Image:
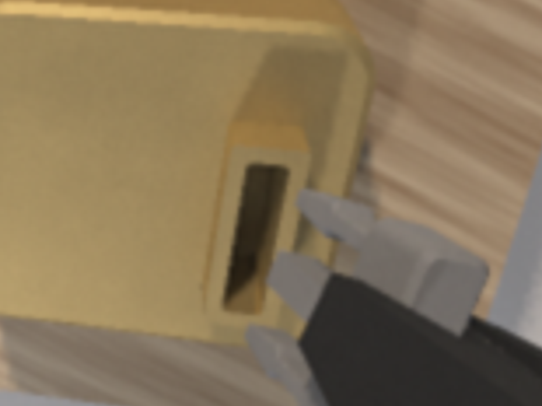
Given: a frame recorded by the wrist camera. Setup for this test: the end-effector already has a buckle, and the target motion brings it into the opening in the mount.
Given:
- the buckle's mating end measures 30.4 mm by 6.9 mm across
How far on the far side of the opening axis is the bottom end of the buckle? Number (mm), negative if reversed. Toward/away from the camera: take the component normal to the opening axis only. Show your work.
Leading end at [290, 269], opening at [254, 241]
Gap along the axis ≈ 18.7 mm
Pushed straight in, it lands at [281, 220]
Its miss has a component of 16.8 px to the near side
Scale that way ≈ 4.88 px/mm
Offset = 16.8 / 4.88 = 3.4 mm
Answer: -3.4
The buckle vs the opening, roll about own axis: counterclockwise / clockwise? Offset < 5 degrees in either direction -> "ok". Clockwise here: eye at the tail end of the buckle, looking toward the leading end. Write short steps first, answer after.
Across its leading end, its midline runs from [261, 342] to [320, 192]
Matched to the opening, that would run from [278, 344] to [302, 190]
So it's rolled about 12° clockwise
Answer: clockwise
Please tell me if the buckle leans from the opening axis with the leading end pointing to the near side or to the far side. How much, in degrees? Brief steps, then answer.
Leading end at [290, 269]
10 mm back along its center line: [315, 292]
If it were straight, that would be at [296, 299]
The difference has a component of 3.4 px to the near side
At about 5.53 px/mm, that's 3.4 / 5.53 = 0.6 mm
Its tail end leans asin(0.6 / 10) = 3° that way, so its leading end points to the far side
Answer: 3 degrees to the far side
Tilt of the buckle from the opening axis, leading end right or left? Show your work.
Leading end at [290, 269]
10 mm back along its center line: [315, 292]
If it were straight, that would be at [296, 299]
The difference has a component of 20.4 px right
At about 6.78 px/mm, that's 20.4 / 6.78 = 3.0 mm
Its tail end leans asin(3.0 / 10) = 17° that way, so its leading end points left
Answer: left
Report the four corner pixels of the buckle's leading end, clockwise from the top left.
[300, 187], [339, 197], [280, 346], [243, 338]
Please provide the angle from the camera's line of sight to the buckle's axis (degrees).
31
